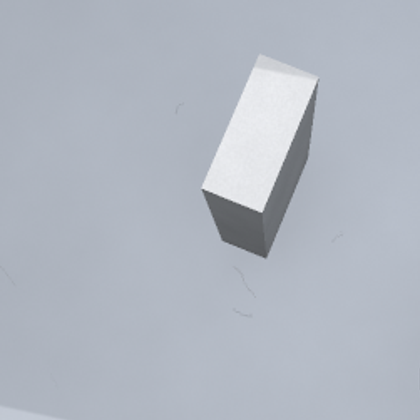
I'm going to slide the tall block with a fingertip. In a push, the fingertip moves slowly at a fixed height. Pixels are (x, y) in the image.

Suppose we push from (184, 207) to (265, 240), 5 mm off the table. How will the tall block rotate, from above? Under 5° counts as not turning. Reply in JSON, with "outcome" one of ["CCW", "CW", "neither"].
{"outcome": "CCW"}
